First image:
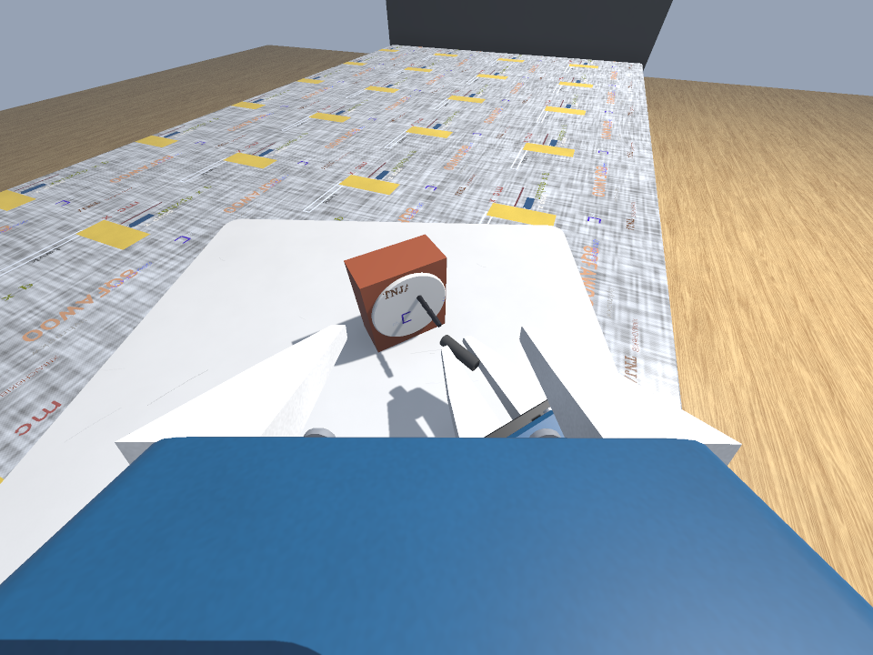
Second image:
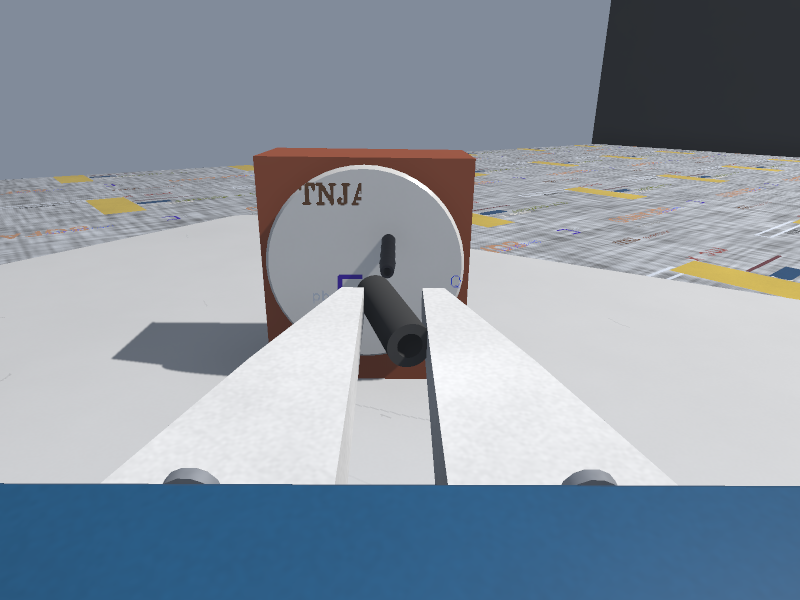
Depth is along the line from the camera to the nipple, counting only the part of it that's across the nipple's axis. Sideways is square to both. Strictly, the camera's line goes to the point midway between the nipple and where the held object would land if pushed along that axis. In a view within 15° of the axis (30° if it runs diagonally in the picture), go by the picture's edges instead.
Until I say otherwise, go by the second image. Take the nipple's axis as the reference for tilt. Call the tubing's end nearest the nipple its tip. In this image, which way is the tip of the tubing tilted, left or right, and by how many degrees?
Left, 15 degrees
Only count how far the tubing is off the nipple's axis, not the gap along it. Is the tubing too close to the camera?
No.
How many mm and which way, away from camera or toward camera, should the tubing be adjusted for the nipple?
2 mm toward the camera.
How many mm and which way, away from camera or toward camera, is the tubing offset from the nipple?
2 mm away from the camera.
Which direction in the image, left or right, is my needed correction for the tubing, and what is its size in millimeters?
Right, 3 mm
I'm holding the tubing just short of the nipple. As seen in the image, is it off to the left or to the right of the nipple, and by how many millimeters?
To the left, 3 mm
